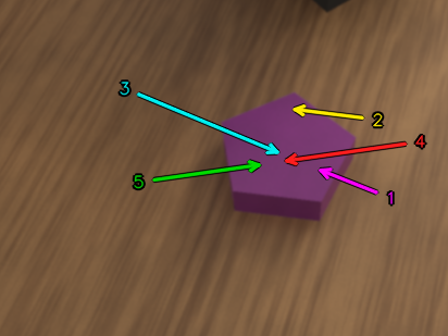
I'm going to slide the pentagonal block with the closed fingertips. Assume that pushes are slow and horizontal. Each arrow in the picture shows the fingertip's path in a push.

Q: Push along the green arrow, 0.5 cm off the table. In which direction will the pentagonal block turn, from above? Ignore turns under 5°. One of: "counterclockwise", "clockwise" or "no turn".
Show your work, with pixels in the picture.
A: The push goes from (154, 179) to (258, 165).
In the picture, it goes mostly right.
The center of mass is at (285, 157). Projected to the push's height, it's at (284, 161).
The push's line passes through the center of mass.
Pushing right, through the center of mass, slides it with almost no turn.
Answer: no turn
